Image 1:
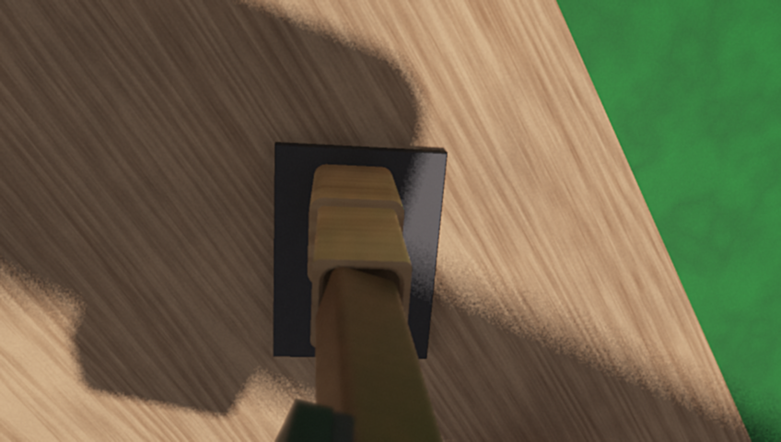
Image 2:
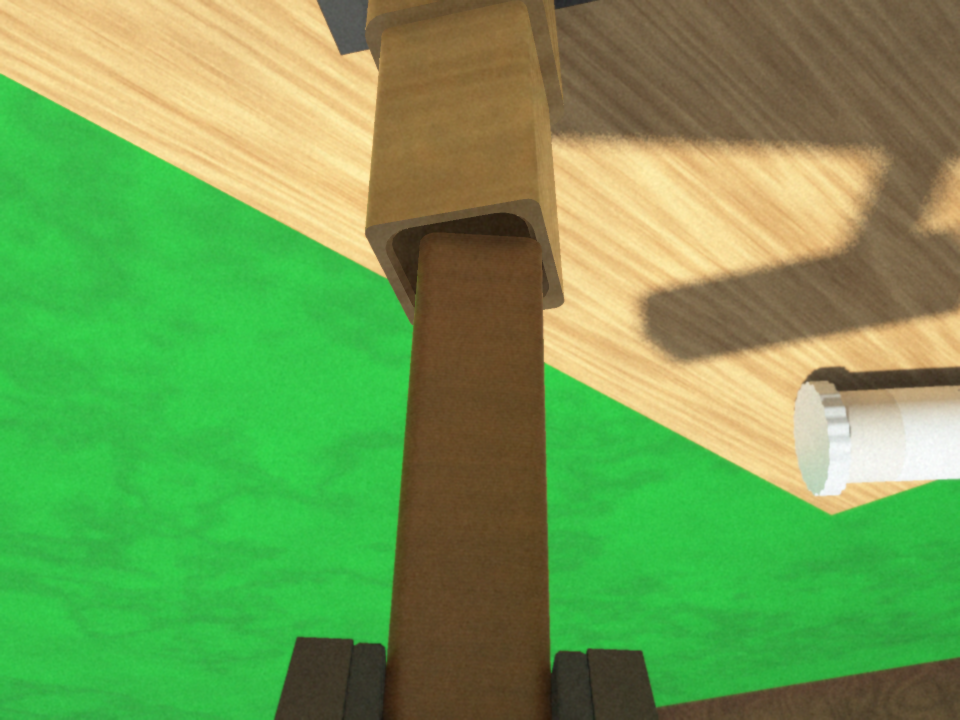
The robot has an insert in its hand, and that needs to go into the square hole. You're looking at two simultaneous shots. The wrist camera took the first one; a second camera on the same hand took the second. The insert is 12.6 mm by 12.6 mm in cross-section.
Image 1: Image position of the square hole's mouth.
[360, 305]
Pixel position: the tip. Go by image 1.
[356, 303]
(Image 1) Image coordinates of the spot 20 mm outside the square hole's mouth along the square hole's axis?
[365, 363]
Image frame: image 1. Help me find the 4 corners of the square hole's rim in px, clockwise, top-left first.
[323, 268], [401, 271], [396, 340], [320, 338]
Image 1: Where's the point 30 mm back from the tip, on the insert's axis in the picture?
[370, 401]
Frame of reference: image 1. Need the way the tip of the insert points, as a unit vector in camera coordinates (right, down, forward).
[-0.12, -0.33, 0.94]
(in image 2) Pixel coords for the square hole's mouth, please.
[469, 269]
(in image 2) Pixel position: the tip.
[478, 274]
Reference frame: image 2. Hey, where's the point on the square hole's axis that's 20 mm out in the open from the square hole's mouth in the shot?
[470, 433]
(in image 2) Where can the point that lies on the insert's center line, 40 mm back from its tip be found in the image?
[466, 655]
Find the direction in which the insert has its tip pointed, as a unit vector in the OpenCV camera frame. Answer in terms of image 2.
[0.02, -0.83, 0.55]
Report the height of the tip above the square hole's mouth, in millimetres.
0.4 mm
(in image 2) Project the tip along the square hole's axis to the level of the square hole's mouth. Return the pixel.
[478, 271]
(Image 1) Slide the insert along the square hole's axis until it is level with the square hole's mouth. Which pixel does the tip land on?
[356, 302]
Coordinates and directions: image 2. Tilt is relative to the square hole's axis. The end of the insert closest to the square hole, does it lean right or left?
It leans right.
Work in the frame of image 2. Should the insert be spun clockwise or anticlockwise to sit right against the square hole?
anticlockwise
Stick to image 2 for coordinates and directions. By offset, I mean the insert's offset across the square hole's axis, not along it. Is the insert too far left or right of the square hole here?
right
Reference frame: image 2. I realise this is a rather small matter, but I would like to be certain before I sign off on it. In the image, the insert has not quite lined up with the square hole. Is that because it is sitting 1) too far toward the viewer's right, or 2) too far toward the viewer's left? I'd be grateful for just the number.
1
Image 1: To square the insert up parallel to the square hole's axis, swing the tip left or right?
Right
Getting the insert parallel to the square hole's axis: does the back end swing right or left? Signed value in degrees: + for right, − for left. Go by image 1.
-1.9
